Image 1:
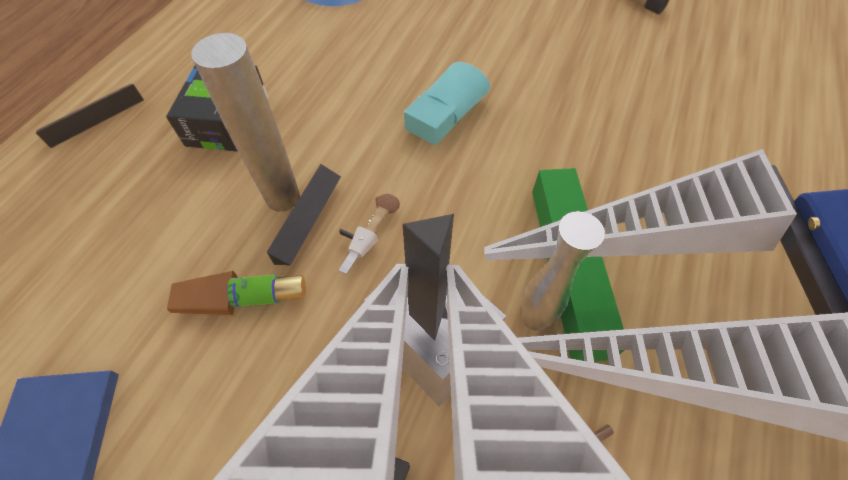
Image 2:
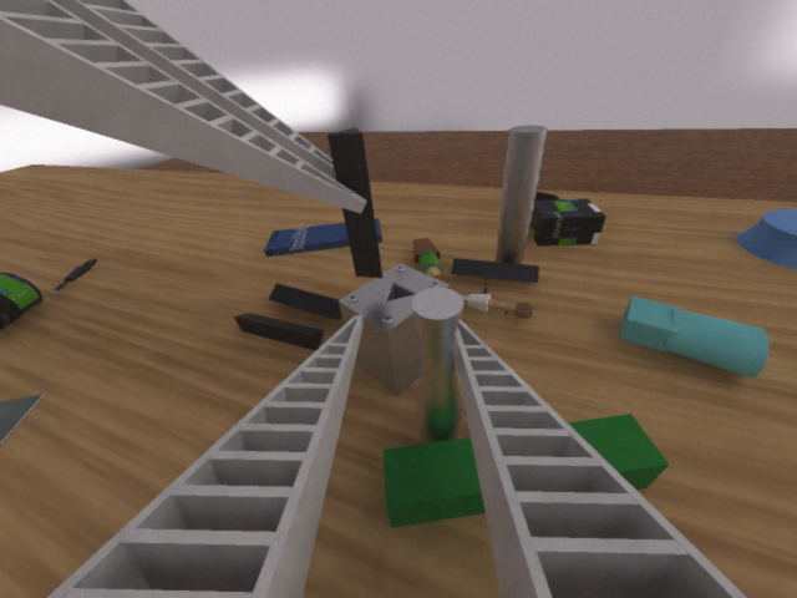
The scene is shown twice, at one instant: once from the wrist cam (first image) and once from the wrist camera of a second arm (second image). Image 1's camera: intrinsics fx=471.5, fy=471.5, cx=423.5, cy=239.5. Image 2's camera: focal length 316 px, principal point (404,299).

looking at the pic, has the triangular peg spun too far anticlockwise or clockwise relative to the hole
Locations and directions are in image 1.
clockwise

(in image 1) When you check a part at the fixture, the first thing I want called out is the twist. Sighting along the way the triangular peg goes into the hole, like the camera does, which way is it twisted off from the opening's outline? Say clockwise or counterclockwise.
clockwise

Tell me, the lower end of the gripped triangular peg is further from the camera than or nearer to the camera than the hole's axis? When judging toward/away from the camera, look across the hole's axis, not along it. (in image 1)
Nearer

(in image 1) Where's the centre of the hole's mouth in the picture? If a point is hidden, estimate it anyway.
(434,304)

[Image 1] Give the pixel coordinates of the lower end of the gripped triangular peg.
(429,321)

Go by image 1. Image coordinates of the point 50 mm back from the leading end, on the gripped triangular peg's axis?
(431,256)

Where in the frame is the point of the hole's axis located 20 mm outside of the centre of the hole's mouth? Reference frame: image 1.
(434,282)

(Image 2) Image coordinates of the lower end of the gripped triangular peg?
(372,273)

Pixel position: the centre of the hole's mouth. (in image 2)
(397,292)

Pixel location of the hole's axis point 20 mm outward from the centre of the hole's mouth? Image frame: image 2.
(394,258)

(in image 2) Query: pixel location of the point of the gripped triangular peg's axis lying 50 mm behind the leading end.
(354,169)

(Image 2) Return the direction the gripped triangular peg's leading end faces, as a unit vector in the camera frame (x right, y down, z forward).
[0.08, 0.79, 0.61]

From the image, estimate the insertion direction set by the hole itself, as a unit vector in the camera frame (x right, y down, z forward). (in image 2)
[0.08, 0.79, 0.61]

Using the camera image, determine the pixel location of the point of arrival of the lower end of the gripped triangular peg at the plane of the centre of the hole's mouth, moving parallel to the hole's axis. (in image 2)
(375,292)

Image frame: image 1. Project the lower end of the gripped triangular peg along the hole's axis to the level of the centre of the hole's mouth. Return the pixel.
(429,331)
